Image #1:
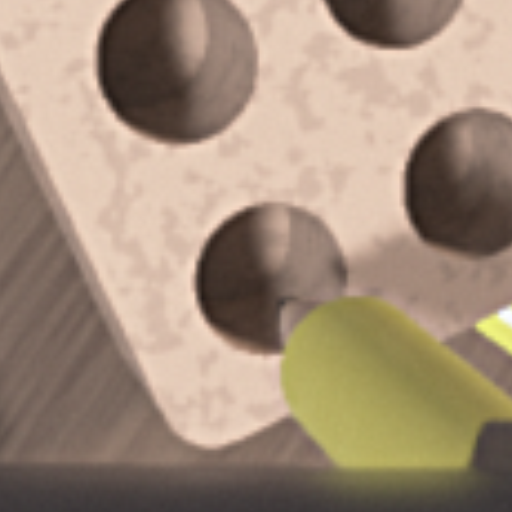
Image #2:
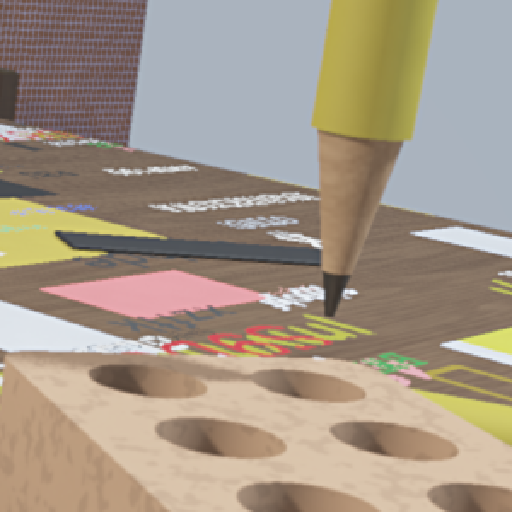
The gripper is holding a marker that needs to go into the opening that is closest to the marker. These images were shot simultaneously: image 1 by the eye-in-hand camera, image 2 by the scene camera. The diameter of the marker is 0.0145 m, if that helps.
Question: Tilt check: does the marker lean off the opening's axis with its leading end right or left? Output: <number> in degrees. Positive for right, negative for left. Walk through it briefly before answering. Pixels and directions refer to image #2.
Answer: Leading end at [329, 316]
30 mm back along its center line: [364, 111]
If it were straight, that would be at [364, 111]
The difference has a component of 0.0 px right
At about 7.14 px/mm, that's 0.0 / 7.14 = 0.0 mm
Its rear end leans asin(0.0 / 30) = 0° that way
So: 0
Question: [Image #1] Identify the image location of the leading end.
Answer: [283, 302]
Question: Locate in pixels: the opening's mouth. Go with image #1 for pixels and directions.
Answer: [271, 280]
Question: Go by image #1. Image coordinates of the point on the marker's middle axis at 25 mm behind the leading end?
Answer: [347, 364]
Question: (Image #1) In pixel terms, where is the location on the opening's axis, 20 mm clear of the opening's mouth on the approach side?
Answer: [318, 323]
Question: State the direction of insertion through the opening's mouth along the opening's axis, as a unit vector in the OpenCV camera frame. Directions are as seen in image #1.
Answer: [-0.38, -0.32, 0.87]
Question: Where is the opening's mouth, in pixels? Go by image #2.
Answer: [307, 385]
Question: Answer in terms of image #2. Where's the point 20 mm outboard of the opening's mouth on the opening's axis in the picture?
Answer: [330, 254]
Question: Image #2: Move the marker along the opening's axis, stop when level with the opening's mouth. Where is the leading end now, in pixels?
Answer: [316, 386]
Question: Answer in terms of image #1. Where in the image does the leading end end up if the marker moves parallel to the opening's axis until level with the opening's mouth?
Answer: [259, 280]
